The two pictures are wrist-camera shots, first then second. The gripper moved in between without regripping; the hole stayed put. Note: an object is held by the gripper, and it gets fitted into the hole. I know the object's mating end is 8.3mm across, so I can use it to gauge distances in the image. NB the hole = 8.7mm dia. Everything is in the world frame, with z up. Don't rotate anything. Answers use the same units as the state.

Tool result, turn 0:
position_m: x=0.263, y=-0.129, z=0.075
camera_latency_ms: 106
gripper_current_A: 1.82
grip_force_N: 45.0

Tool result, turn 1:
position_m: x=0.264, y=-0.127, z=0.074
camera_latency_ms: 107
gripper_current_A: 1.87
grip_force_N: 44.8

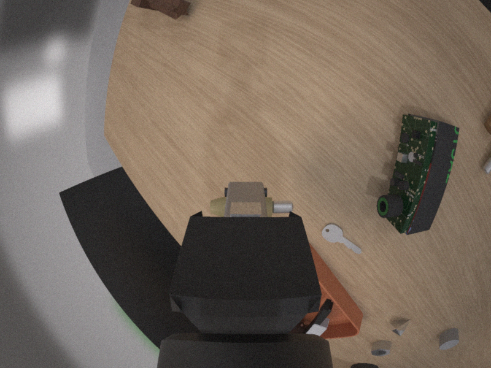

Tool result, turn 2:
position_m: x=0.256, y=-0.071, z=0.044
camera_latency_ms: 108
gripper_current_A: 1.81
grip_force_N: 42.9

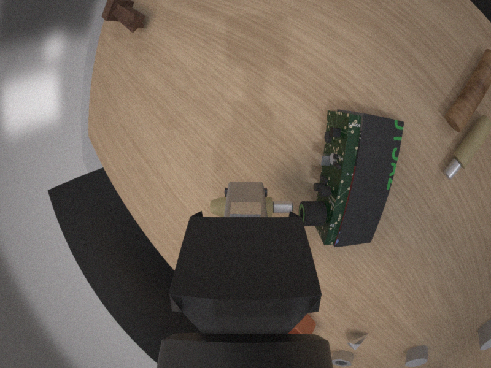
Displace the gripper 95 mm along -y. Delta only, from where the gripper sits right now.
x=0.000, y=-0.095, z=0.000
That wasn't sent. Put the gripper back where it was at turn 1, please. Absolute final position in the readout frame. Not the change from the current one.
x=0.264, y=-0.127, z=0.074
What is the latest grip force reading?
42.9 N
